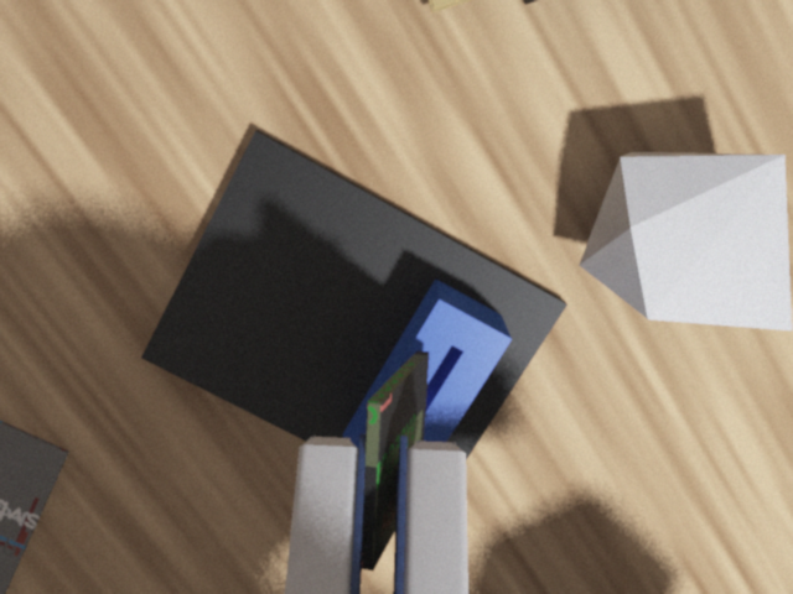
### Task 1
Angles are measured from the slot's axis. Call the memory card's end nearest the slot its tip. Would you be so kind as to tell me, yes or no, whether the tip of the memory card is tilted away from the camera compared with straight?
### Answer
Yes
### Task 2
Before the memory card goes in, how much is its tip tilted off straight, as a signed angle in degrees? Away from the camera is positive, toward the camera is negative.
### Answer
+8°
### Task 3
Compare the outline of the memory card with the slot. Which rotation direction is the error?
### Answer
Counterclockwise
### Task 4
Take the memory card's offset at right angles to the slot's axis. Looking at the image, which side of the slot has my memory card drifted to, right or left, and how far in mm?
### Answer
Left, 1 mm
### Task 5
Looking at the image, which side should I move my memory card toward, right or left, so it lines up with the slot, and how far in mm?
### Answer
Right, 1 mm
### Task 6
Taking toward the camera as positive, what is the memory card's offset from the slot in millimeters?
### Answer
-1 mm
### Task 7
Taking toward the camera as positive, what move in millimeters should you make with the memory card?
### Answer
1 mm
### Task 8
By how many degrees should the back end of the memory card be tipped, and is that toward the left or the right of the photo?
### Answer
13°, toward the right.
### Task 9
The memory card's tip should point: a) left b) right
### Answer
a
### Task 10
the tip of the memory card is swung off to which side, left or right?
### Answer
right
